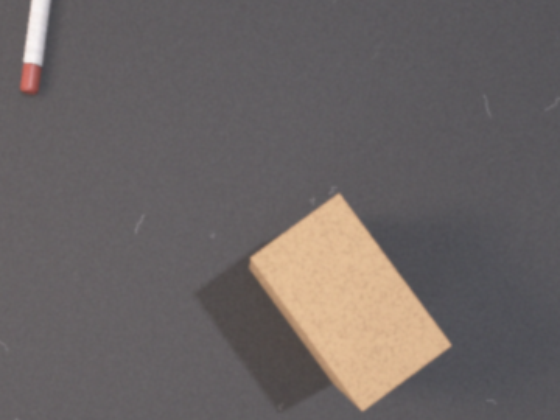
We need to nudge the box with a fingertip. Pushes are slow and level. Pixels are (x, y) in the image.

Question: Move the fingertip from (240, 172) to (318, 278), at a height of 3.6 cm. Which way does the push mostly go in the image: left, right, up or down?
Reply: down

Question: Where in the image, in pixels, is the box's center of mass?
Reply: (336, 301)

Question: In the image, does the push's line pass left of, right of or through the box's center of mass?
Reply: Through it

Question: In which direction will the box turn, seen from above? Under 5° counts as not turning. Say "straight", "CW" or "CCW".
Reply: straight
